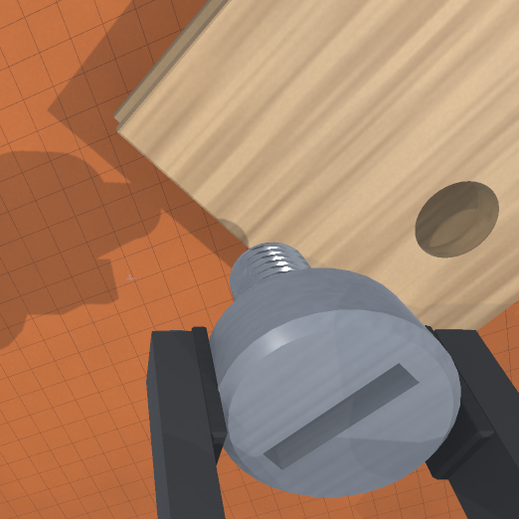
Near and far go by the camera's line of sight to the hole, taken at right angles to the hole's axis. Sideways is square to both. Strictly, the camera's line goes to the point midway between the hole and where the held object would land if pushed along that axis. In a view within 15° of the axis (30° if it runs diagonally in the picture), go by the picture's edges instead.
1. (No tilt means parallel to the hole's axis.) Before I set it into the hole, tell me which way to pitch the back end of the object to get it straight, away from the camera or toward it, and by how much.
Away from the camera by 4°
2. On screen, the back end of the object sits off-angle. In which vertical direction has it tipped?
Down
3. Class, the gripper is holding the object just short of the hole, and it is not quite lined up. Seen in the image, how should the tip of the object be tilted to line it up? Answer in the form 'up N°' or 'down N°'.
down 3°
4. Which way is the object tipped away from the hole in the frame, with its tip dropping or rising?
rising
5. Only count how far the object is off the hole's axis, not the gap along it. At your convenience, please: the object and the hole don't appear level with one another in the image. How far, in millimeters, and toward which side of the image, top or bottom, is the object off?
Toward the bottom, 31.7 mm
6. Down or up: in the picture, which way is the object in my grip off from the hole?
down
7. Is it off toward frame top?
No
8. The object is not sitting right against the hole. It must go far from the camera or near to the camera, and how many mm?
Far from the camera, by 31.1 mm.
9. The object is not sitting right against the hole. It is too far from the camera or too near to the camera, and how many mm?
Too near to the camera, by 31.1 mm.
